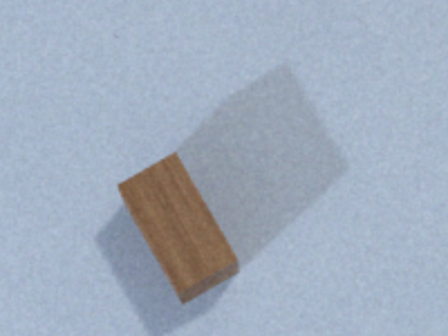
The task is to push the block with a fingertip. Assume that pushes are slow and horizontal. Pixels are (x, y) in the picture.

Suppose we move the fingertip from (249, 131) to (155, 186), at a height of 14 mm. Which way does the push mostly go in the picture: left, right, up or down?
left

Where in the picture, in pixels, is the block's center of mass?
(179, 230)

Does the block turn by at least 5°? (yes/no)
yes
